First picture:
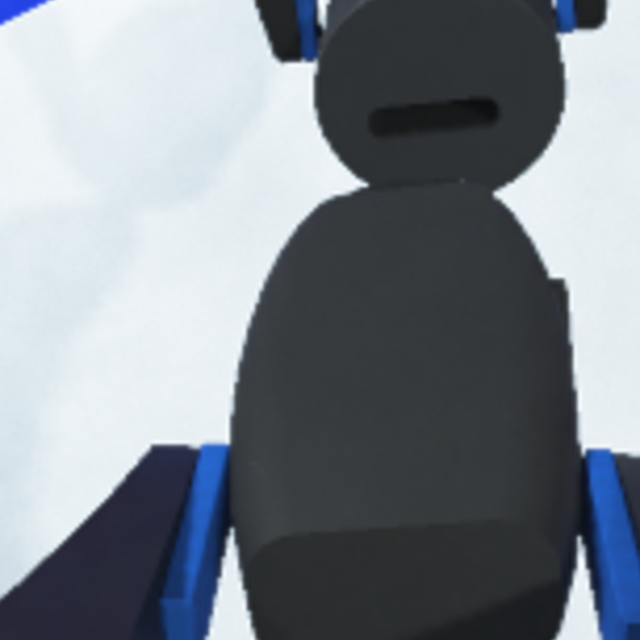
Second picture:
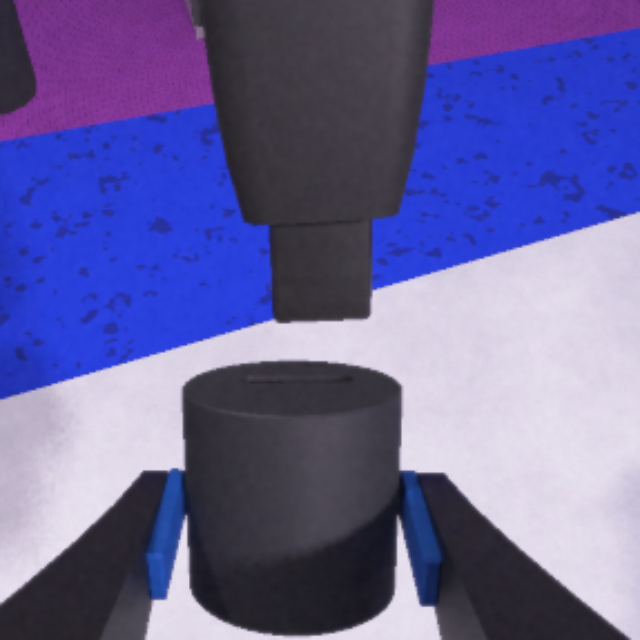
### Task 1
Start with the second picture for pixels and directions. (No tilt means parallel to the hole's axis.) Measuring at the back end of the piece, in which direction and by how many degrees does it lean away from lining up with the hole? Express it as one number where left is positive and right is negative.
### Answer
+1.7°
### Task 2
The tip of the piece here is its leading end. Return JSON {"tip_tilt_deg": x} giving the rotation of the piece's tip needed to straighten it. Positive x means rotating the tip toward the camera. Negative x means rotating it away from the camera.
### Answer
{"tip_tilt_deg": 8.9}
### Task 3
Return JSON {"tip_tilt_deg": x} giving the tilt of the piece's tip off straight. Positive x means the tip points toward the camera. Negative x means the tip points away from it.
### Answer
{"tip_tilt_deg": -8.9}
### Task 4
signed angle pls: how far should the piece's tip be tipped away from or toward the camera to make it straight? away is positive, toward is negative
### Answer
-8.9°
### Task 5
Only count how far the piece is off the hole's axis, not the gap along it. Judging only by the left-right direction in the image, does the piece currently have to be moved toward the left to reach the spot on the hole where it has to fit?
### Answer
Yes
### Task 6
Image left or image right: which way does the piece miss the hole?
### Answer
Image right
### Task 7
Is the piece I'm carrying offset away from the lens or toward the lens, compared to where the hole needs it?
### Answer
It's offset away from the lens.
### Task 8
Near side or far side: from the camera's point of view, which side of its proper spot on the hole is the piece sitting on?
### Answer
Far side
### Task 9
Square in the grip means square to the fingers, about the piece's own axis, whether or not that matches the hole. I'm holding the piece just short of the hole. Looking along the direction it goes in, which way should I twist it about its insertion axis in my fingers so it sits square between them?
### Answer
Clockwise
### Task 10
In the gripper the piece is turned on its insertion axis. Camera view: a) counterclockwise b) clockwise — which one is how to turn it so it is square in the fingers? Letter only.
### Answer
b
